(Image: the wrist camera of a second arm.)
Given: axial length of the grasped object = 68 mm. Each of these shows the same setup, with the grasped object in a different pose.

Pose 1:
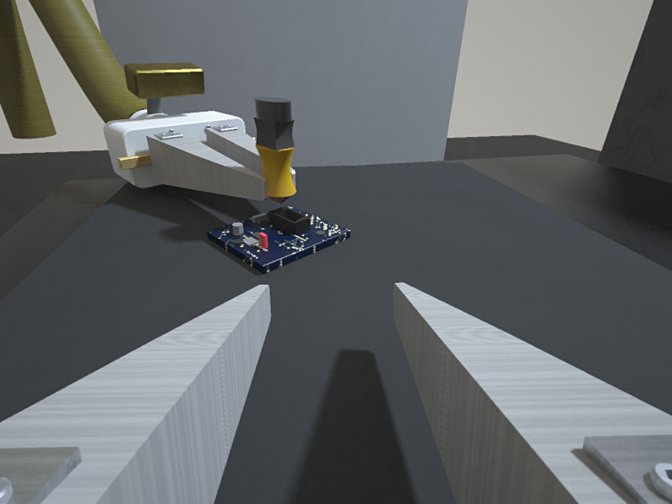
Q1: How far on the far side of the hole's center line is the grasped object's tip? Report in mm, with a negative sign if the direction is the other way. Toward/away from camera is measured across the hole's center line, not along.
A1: 15
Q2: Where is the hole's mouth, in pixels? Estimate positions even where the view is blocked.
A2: [289, 214]
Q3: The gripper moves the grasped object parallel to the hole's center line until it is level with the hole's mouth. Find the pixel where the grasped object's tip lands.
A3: [278, 207]

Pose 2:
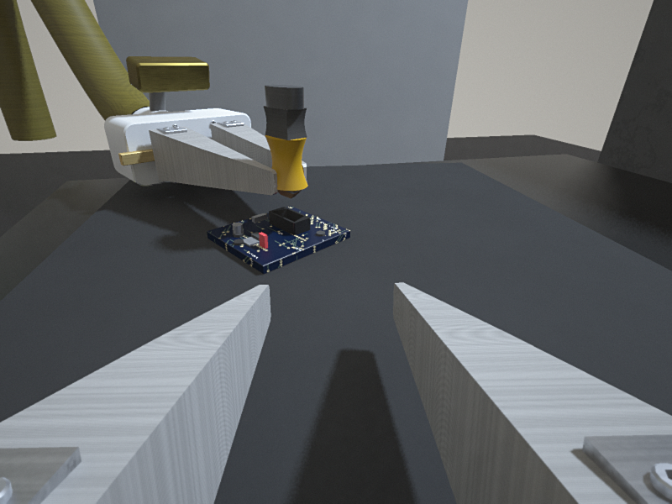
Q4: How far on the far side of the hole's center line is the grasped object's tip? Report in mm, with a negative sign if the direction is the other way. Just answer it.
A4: 0
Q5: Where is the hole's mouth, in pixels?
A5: [289, 214]
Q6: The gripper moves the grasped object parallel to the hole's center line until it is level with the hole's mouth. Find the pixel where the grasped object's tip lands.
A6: [289, 214]

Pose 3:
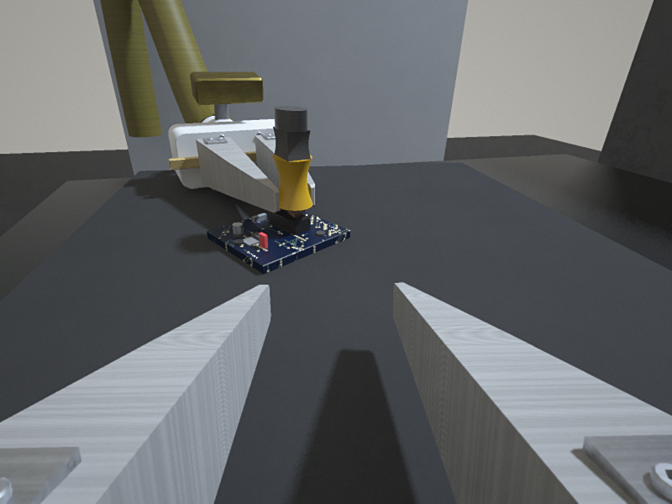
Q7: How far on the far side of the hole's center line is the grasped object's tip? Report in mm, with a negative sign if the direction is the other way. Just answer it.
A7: -4
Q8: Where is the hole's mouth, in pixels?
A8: [289, 214]
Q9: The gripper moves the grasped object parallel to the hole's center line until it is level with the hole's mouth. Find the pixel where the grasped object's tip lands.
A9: [294, 216]

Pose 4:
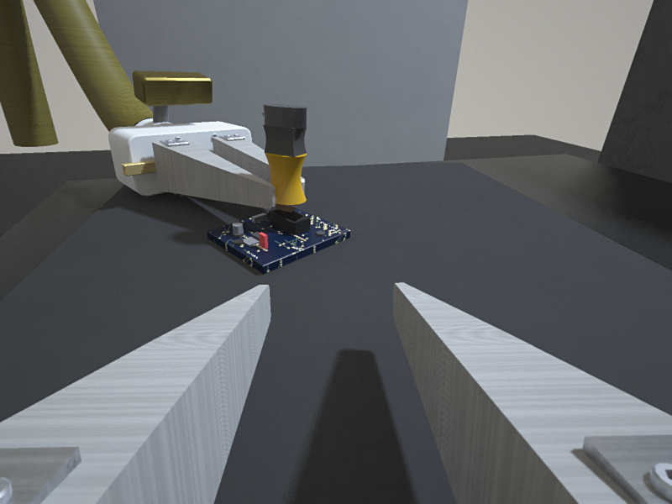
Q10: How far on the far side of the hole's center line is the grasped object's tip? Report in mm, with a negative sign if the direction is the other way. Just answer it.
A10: 4
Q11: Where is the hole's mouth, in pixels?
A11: [289, 214]
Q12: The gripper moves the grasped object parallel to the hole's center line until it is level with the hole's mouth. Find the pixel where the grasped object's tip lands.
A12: [286, 212]

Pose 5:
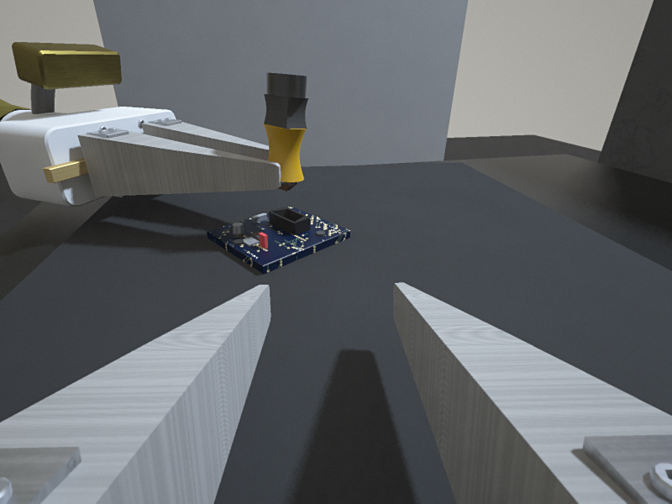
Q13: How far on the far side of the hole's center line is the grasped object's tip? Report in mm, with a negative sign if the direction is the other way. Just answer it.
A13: -5
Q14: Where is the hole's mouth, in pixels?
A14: [289, 214]
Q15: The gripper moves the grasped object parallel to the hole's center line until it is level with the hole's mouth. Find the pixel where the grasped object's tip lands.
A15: [284, 217]

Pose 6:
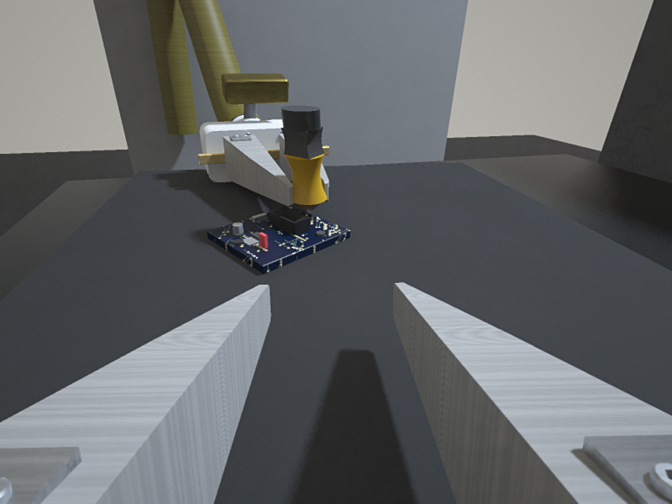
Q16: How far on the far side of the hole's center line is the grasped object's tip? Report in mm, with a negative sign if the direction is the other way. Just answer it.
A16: 10
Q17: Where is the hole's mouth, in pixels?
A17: [289, 214]
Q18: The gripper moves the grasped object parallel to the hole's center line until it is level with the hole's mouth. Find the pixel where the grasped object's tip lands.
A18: [308, 208]

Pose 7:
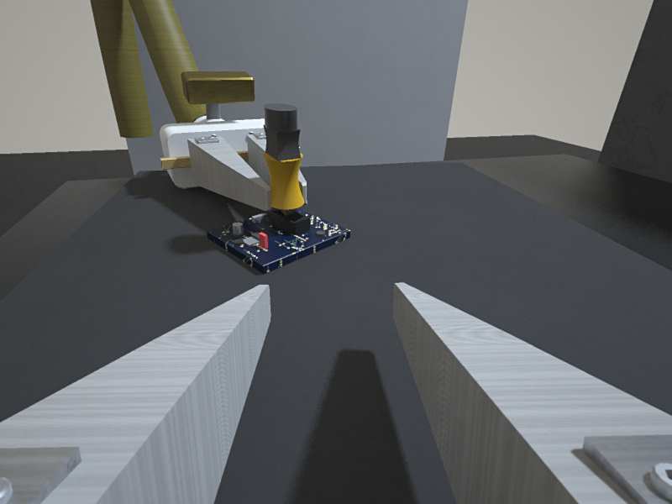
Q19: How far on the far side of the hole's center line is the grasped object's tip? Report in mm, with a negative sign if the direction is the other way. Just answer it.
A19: -1
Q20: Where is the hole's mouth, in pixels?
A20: [289, 214]
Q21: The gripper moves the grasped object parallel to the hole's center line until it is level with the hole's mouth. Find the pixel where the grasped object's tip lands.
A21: [286, 215]

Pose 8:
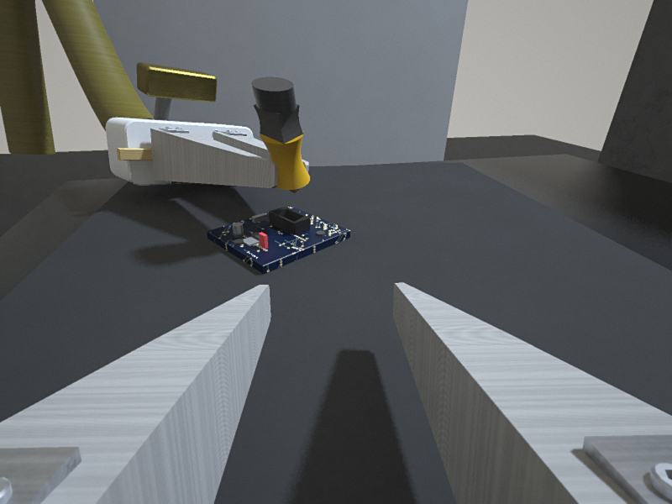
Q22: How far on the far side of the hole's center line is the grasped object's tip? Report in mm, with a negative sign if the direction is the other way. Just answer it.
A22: -1
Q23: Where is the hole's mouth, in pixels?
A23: [289, 214]
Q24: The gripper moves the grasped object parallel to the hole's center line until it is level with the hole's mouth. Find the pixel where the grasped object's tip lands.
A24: [292, 214]
